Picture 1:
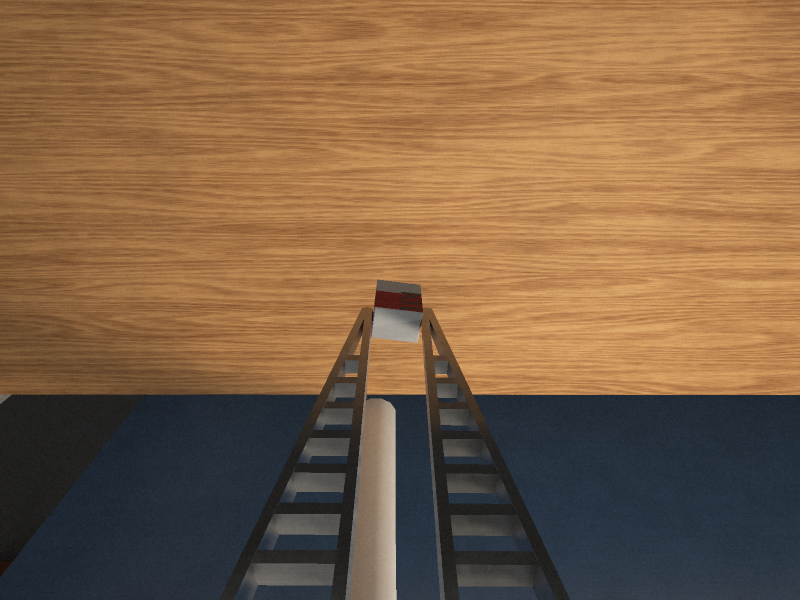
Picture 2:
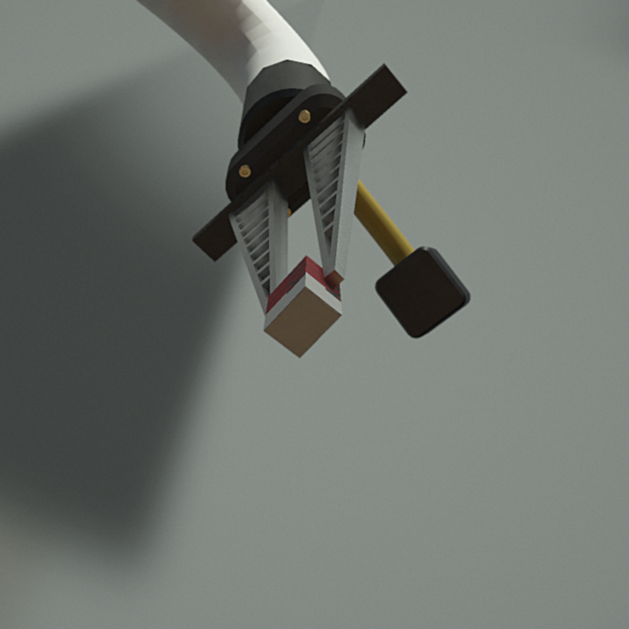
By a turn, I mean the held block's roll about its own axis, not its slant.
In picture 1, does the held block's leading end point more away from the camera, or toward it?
Away
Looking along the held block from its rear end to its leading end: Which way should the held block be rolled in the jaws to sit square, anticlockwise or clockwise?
Anticlockwise
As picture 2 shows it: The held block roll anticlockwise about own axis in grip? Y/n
Yes
